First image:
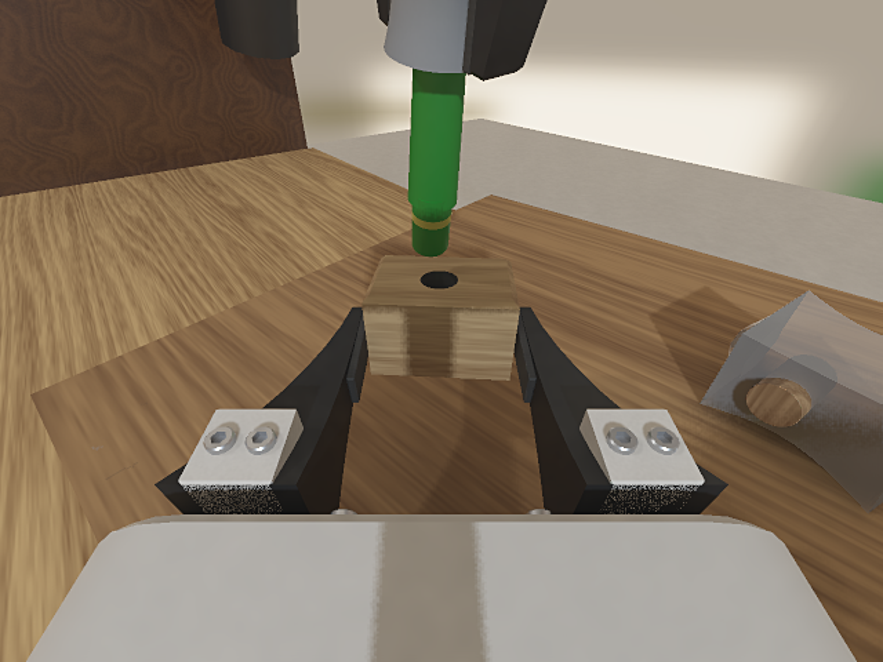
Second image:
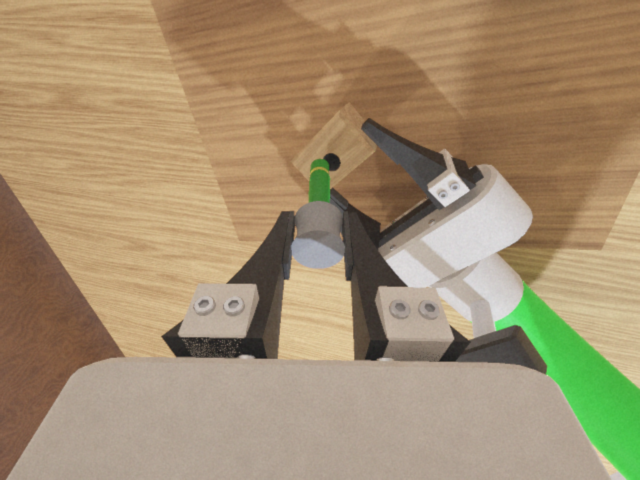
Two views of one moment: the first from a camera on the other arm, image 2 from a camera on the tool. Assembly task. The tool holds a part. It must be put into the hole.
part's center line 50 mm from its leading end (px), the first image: (439, 65)
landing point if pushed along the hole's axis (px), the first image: (430, 273)
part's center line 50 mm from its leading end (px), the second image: (318, 217)

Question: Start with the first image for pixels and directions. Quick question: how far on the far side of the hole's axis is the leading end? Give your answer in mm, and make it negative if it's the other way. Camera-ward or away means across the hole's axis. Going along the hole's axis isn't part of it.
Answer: +3.9

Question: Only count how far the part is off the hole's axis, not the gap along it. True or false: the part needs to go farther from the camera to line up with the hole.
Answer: False

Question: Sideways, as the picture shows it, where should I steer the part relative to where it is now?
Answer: Further right
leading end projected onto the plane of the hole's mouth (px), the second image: (324, 161)

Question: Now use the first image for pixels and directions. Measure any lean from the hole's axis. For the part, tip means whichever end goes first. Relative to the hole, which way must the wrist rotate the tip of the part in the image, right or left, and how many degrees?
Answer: Right, 3 degrees
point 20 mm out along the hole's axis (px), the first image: (439, 219)
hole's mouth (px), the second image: (331, 162)

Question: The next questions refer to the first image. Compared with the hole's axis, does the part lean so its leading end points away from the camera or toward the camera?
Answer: away
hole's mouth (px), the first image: (439, 279)
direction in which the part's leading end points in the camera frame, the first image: [-0.07, 0.60, 0.80]
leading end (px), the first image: (429, 245)
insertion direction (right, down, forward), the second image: [0.28, -0.55, 0.79]
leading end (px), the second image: (319, 166)
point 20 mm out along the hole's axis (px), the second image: (323, 173)

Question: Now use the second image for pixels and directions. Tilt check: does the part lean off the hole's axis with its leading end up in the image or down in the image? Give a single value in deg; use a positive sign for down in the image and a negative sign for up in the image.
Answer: -9

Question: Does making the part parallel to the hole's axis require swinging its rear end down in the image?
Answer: no
